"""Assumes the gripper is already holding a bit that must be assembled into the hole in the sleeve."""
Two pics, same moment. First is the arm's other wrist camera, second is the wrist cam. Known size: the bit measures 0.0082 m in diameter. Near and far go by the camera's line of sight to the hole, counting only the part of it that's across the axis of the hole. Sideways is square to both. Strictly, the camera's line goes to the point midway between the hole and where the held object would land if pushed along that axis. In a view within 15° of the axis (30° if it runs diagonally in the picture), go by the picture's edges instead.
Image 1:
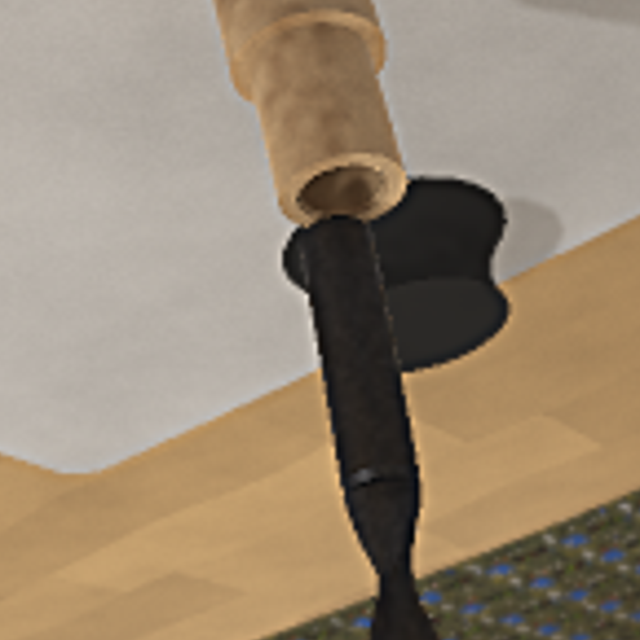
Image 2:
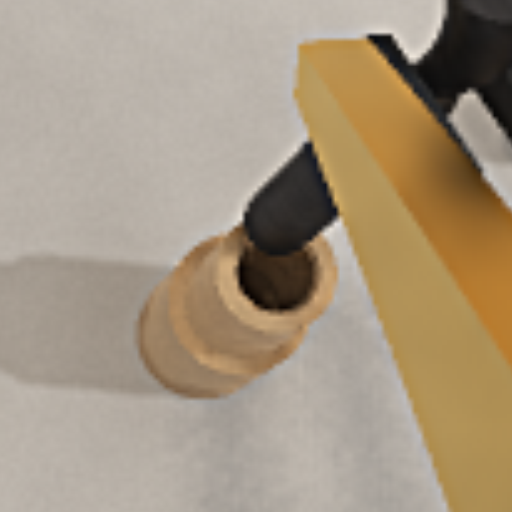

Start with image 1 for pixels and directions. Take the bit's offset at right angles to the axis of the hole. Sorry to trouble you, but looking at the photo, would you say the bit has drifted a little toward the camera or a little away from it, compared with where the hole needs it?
away
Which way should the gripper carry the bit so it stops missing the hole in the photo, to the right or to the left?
It should carry it to the right.
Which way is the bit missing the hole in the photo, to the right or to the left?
It's missing it to the left.
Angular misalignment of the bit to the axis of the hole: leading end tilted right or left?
right
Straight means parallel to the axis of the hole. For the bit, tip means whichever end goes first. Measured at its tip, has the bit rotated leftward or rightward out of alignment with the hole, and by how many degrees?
Rightward, 2°
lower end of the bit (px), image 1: (333, 231)
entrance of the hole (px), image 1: (343, 192)
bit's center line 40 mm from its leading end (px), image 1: (396, 576)
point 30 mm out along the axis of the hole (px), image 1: (402, 446)
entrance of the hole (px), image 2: (277, 272)
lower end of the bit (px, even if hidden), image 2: (276, 223)
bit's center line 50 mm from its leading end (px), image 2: (429, 78)
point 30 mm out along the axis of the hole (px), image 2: (352, 206)
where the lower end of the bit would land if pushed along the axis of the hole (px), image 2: (273, 226)
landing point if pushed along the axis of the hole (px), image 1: (331, 220)
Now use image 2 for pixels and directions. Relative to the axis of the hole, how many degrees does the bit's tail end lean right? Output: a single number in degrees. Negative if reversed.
1
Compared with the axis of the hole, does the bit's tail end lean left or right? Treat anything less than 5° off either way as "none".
none
